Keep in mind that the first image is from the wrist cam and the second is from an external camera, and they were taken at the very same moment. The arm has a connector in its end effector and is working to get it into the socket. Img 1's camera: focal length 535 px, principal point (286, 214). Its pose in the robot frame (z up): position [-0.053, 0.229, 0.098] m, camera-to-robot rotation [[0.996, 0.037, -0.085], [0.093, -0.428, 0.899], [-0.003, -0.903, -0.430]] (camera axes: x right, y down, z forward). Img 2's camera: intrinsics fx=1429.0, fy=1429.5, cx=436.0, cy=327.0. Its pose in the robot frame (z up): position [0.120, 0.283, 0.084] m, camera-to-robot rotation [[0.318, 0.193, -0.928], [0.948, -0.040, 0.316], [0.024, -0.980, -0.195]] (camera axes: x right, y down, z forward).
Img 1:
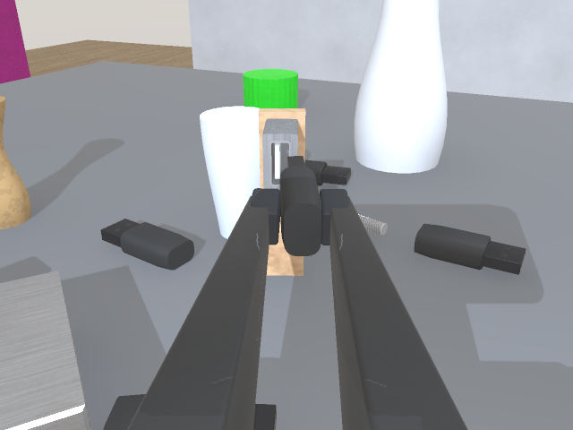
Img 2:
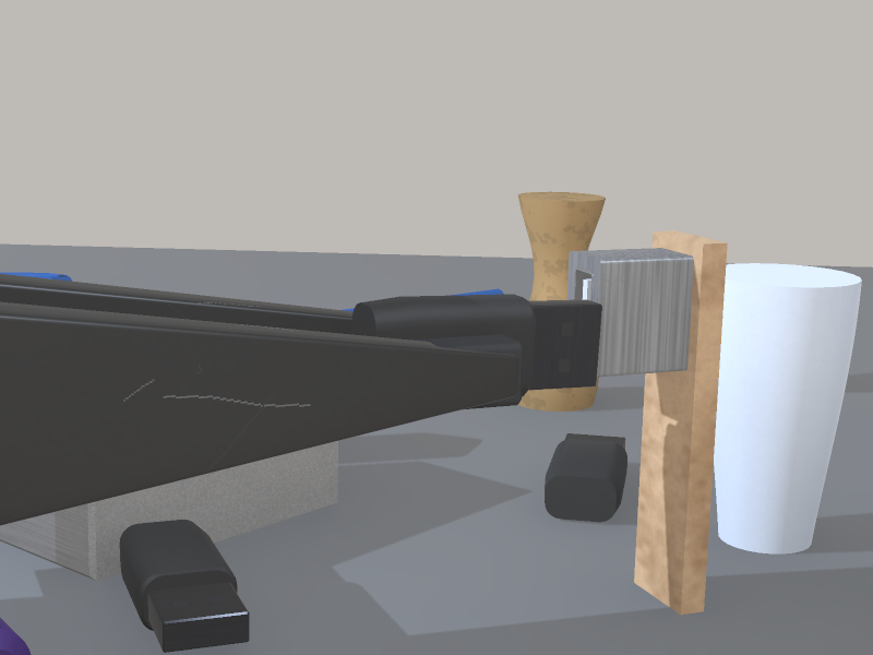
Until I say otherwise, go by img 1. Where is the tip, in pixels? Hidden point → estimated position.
(295, 176)

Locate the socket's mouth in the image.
(280, 163)

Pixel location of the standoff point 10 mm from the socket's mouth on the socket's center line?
(278, 177)

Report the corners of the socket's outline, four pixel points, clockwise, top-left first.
(271, 142), (289, 142), (289, 184), (271, 184)

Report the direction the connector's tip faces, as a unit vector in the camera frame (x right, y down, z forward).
[-0.03, -0.40, 0.92]

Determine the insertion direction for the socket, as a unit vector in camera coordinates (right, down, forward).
[0.03, -0.43, 0.90]

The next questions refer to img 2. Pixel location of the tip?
(591, 342)

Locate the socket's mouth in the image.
(582, 313)

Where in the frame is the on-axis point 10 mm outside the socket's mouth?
(520, 317)

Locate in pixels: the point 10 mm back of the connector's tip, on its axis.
(531, 345)

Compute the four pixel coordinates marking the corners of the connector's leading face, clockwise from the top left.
(586, 299), (603, 304), (597, 386), (580, 380)

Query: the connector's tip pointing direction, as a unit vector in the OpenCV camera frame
[0.90, -0.03, 0.43]

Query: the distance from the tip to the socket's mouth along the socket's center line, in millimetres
0.5

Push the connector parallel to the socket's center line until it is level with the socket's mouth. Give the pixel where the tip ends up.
(594, 342)

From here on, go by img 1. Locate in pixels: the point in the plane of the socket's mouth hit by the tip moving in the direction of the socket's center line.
(295, 175)

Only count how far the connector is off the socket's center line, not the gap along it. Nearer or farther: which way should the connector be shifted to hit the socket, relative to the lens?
Nearer

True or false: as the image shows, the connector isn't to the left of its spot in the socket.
True

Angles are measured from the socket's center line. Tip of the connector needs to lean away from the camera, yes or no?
No

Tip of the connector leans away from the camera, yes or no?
Yes
